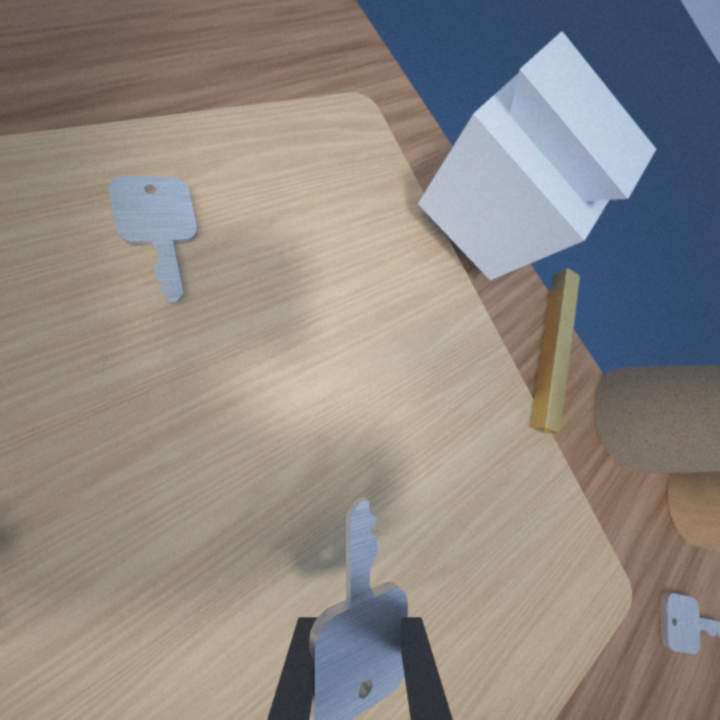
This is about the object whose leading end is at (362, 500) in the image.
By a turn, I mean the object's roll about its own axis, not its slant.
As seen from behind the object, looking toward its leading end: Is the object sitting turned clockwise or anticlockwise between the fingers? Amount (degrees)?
31.7 degrees clockwise

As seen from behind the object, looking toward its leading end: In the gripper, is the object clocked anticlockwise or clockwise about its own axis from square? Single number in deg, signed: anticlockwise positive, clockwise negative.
-31.7

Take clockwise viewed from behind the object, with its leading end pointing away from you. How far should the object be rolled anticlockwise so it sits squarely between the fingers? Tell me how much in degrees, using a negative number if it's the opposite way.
31.7

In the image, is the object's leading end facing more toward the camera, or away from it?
Toward
